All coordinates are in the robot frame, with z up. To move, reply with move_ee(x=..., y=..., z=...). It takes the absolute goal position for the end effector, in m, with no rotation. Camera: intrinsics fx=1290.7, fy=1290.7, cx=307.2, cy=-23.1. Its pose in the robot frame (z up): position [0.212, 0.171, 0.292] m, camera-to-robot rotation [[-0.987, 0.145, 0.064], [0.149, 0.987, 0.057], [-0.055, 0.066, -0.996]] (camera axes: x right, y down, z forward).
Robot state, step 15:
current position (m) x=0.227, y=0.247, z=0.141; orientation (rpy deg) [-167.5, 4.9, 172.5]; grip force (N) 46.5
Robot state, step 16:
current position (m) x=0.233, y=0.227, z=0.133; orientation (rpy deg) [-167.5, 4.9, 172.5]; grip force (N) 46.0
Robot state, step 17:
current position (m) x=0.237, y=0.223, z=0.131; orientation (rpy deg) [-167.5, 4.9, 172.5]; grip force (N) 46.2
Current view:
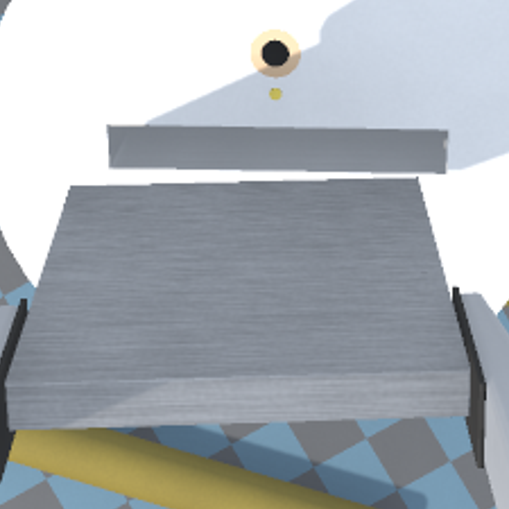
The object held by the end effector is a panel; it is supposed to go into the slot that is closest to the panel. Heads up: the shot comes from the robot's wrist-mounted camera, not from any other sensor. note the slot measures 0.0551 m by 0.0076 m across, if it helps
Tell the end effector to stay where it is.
move_ee(x=0.237, y=0.223, z=0.131)
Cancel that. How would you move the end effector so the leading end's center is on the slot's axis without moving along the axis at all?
move_ee(x=0.232, y=0.220, z=0.132)
